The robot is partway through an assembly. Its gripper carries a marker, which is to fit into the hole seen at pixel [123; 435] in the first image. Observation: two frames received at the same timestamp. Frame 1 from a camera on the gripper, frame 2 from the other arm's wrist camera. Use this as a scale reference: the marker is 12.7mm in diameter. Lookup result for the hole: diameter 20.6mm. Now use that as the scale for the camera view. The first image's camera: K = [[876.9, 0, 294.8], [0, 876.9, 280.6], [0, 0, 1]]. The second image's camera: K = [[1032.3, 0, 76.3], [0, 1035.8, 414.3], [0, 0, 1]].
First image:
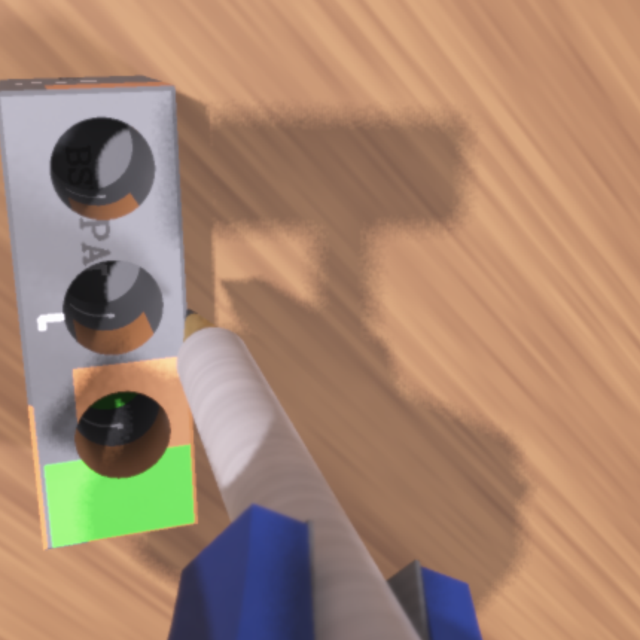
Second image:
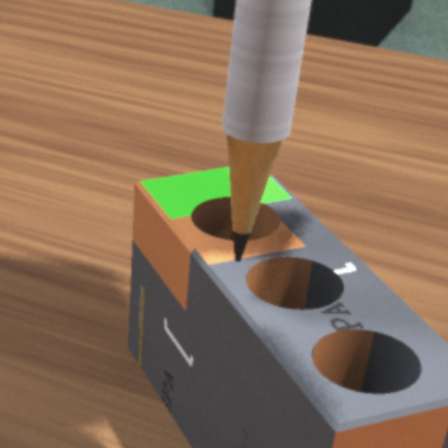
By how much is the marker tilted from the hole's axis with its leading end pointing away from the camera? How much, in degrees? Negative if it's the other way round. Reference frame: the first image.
-1

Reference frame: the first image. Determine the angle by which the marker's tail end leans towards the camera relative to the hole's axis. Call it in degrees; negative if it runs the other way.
-1

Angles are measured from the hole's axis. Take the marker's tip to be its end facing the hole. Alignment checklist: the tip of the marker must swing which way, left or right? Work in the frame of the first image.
left

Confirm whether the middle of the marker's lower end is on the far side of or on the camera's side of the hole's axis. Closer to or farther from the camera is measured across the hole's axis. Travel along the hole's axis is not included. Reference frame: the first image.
camera's side
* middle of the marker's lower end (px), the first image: [189, 311]
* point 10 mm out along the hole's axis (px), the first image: [128, 455]
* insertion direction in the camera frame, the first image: [-0.29, -0.26, 0.92]
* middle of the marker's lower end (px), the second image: [237, 260]
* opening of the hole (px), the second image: [235, 218]
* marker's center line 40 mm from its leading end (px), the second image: [265, 62]
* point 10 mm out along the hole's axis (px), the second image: [239, 178]
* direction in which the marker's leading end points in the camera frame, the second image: [-0.03, 0.79, 0.62]
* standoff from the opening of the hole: 8.4 mm
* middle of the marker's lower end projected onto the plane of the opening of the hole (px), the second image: [233, 294]
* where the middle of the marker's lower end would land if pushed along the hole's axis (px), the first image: [182, 300]
